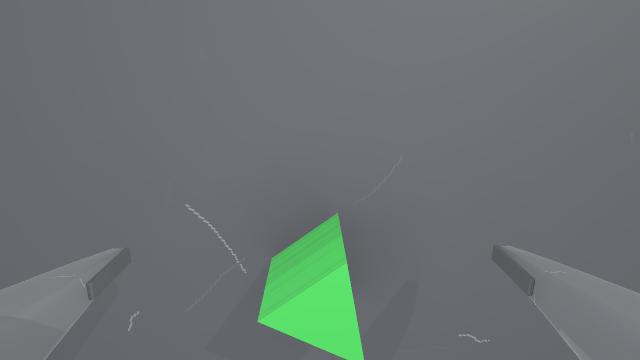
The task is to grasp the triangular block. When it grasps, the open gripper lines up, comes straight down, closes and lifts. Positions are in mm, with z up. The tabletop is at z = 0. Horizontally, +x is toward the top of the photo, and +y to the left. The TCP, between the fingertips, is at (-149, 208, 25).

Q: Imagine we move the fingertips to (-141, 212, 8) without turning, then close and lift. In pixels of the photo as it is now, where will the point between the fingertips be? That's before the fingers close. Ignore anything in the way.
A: (300, 207)

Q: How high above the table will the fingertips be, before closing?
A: 8 mm

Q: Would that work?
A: No.

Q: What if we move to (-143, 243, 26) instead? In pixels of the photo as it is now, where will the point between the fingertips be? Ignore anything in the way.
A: (194, 235)

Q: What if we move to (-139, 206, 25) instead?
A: (319, 219)

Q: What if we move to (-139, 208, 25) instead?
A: (313, 221)
